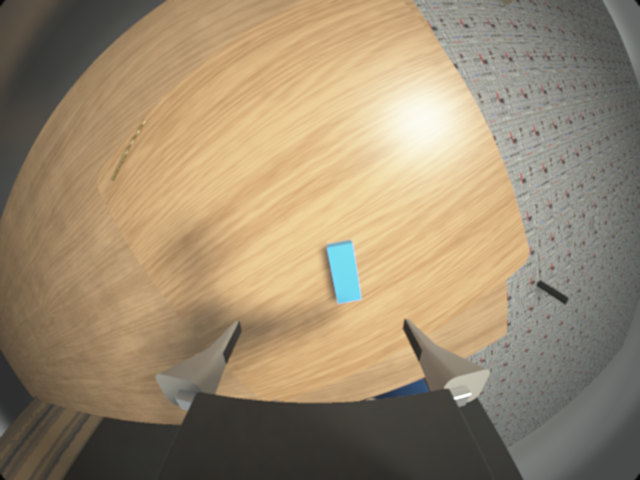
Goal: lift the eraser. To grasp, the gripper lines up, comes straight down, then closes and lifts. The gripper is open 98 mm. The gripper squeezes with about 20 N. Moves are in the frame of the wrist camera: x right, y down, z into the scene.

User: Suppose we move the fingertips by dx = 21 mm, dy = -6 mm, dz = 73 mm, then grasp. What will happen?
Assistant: It's held firmly, and lifts cleanly.

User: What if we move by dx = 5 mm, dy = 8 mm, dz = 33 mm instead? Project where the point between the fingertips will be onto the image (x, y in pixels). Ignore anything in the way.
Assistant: (328, 322)

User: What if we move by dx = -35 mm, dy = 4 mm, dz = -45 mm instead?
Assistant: (242, 367)

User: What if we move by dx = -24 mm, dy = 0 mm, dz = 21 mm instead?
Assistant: (286, 316)

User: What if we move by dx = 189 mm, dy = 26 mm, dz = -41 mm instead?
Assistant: (578, 345)

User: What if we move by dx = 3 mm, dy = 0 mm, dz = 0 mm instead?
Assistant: (326, 328)

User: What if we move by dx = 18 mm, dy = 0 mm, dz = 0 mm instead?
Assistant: (352, 327)

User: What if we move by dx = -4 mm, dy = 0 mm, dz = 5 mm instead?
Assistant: (316, 325)

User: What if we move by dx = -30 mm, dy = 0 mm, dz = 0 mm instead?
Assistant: (272, 326)
